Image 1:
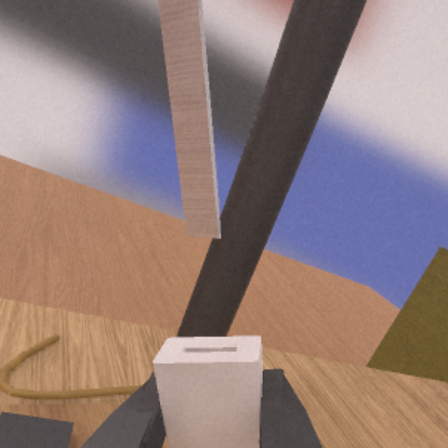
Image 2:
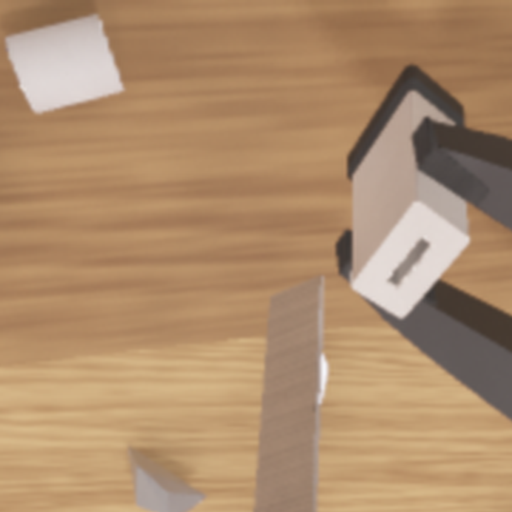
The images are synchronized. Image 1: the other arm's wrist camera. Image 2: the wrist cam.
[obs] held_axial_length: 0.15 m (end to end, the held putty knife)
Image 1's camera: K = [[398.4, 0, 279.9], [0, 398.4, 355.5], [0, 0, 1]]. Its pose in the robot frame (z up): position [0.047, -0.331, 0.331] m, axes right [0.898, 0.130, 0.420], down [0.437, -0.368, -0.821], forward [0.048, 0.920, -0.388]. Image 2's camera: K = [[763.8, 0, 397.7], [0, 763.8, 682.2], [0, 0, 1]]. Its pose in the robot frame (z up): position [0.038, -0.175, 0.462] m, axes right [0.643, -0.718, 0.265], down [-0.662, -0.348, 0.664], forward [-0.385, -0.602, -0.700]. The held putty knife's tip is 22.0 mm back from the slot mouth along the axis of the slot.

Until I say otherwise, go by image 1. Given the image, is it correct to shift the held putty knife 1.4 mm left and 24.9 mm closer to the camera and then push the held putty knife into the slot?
Not yet. Turn the held putty knife 30 degrees counterclockwise, as seen from its rear end. Then make that move, and slide it straight in.
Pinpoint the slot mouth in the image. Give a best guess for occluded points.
(210, 348)
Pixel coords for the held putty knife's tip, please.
(203, 237)
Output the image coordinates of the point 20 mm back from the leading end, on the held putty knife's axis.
(195, 154)
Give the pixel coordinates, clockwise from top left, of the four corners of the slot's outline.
(185, 346), (236, 345), (235, 350), (182, 351)
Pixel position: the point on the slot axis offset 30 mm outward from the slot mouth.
(195, 218)
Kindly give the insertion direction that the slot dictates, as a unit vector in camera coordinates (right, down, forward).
[0.02, 0.90, 0.44]
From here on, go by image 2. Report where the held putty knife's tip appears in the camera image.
(296, 287)
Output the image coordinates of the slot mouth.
(408, 263)
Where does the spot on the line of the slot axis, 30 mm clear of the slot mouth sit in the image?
(412, 366)
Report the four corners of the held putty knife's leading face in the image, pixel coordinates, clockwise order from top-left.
(270, 296), (321, 274), (323, 277), (272, 299)
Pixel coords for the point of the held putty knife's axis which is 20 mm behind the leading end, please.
(292, 364)
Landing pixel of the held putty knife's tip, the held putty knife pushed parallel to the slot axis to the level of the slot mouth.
(300, 211)
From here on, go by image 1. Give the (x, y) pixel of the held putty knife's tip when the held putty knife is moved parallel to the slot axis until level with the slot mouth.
(211, 313)
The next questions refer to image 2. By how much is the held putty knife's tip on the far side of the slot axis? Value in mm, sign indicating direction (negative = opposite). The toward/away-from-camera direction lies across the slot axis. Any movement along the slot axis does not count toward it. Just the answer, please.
-10.7
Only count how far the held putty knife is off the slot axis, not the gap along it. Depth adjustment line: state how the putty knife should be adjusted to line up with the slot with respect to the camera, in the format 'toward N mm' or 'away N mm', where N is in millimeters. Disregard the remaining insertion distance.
away 10.7 mm
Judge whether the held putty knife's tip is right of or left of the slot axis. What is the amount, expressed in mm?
22.5 mm left
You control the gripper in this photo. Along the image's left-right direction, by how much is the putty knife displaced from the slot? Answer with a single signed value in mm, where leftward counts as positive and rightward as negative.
+22.5 mm
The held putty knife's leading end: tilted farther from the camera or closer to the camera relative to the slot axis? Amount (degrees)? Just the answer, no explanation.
0 degrees
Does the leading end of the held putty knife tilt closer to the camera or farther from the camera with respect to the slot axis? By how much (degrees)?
0 degrees
